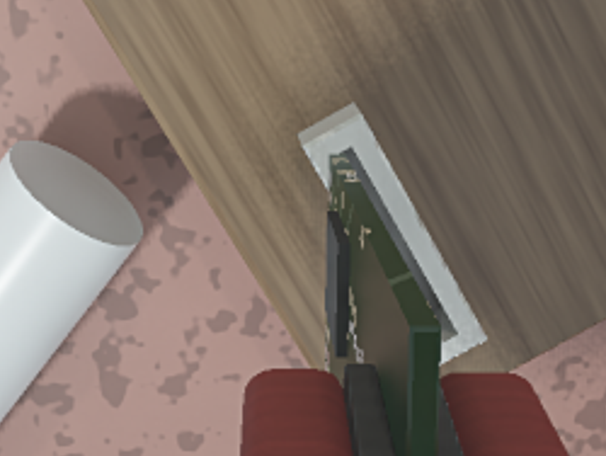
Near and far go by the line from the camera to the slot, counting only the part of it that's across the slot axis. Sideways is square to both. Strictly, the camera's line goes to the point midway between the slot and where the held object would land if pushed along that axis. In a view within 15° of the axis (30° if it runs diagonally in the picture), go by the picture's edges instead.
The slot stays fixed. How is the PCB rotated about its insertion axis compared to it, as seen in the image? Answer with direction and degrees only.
clockwise 31 degrees

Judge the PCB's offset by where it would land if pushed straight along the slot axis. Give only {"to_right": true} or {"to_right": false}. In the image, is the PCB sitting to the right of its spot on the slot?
{"to_right": false}

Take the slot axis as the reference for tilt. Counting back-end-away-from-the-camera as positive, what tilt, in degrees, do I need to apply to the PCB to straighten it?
9 degrees
